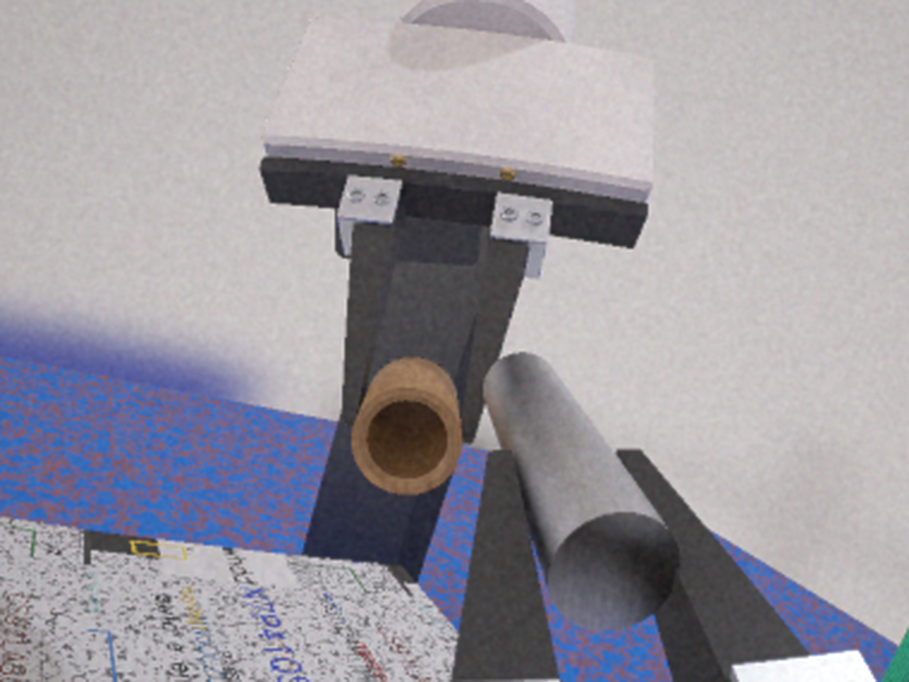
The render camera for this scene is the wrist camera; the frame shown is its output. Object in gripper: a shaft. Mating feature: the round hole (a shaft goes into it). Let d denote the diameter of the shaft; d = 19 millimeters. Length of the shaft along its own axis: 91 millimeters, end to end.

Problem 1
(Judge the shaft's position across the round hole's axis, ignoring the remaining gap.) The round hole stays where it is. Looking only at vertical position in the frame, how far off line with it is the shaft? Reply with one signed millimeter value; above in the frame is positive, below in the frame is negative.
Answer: +13.5 mm
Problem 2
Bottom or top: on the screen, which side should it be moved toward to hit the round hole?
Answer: bottom
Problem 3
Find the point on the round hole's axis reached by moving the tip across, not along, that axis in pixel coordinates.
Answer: (406, 444)
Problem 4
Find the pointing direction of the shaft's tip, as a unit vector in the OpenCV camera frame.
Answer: [-0.13, -0.36, 0.92]
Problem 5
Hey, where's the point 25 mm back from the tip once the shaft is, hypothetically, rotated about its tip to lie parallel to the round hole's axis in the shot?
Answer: (533, 412)
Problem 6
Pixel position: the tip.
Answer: (521, 389)
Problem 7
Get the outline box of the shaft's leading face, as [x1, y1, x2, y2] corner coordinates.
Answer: [483, 352, 558, 425]
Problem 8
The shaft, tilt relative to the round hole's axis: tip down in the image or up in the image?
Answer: Up
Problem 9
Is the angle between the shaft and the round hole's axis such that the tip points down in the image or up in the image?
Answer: Up
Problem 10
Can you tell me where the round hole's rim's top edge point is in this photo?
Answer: (405, 401)
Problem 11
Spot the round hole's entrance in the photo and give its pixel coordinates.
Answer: (406, 442)
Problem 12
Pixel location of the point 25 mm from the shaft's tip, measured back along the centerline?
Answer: (537, 421)
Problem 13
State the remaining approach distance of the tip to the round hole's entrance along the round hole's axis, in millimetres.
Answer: 2.7 mm
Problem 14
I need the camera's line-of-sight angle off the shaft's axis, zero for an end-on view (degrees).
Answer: 18
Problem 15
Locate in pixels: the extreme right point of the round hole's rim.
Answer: (447, 440)
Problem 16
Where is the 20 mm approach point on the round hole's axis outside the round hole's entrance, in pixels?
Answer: (403, 465)
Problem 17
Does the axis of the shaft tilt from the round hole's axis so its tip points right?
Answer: No
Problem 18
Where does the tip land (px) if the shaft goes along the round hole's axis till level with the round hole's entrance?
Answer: (519, 387)
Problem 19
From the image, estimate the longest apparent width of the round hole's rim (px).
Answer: 82
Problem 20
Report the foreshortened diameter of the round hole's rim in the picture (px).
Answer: 79
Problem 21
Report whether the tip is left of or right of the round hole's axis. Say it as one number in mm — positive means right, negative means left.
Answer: 28.8
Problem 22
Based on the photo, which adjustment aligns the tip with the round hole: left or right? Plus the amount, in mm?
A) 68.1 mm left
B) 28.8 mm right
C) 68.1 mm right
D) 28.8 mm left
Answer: D
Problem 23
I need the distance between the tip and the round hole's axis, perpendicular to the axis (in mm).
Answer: 31.8
